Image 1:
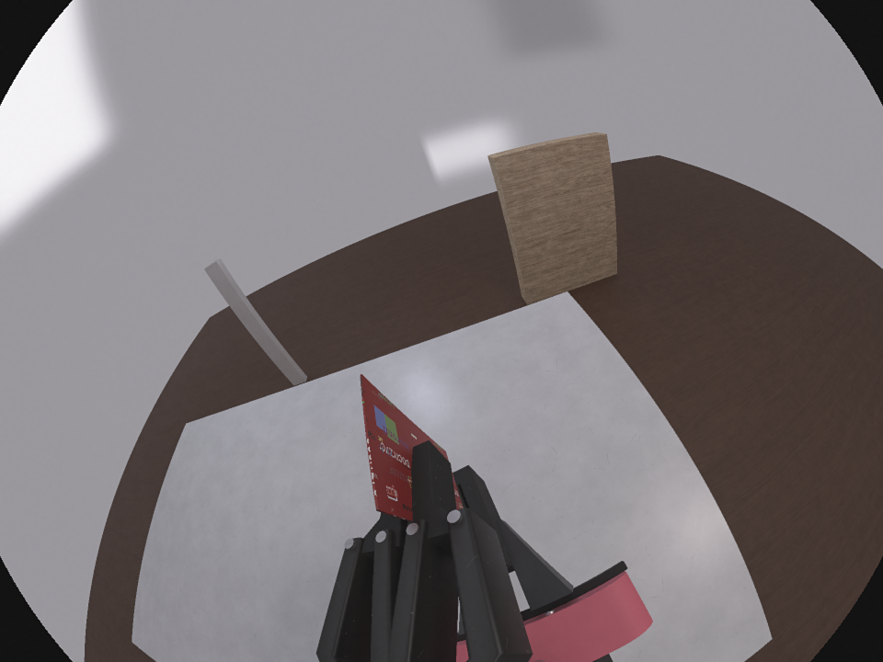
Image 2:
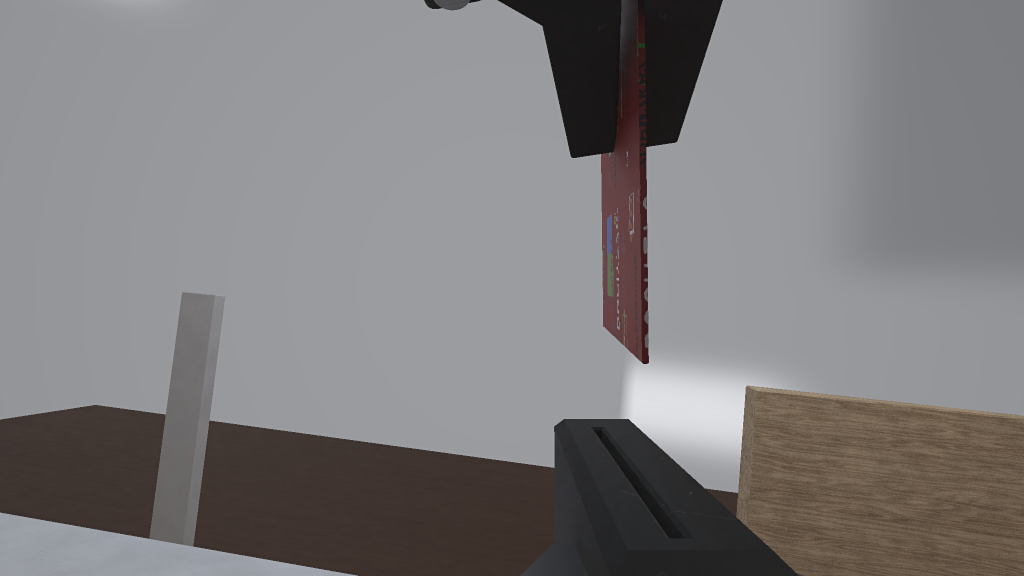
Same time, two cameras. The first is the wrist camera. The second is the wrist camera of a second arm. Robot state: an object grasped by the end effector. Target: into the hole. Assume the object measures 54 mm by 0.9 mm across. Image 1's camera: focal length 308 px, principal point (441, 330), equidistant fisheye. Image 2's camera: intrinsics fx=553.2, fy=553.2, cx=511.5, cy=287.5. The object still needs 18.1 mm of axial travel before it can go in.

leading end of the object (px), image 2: (619, 340)

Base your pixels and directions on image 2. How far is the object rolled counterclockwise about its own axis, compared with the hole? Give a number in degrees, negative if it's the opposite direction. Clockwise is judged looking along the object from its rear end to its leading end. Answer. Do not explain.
-4

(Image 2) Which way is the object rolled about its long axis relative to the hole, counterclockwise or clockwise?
clockwise
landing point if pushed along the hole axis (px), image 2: (620, 441)
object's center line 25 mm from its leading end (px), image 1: (439, 481)

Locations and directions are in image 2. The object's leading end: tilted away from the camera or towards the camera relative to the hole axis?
away
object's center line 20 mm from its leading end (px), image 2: (618, 230)
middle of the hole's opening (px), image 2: (625, 464)

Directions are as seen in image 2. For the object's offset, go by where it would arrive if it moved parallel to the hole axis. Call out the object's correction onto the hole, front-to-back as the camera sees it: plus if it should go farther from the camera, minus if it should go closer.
-15 mm

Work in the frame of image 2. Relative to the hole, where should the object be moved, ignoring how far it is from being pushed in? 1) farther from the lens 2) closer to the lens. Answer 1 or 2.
2
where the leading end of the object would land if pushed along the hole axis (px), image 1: (468, 500)
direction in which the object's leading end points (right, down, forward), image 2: [0.02, 1.00, 0.02]
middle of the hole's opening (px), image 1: (473, 523)
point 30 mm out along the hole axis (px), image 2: (623, 269)

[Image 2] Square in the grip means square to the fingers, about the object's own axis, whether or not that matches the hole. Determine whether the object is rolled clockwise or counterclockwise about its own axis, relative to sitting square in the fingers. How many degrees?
3° counterclockwise
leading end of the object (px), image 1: (457, 492)
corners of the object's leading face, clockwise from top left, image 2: (603, 327), (607, 327), (647, 362), (640, 362)
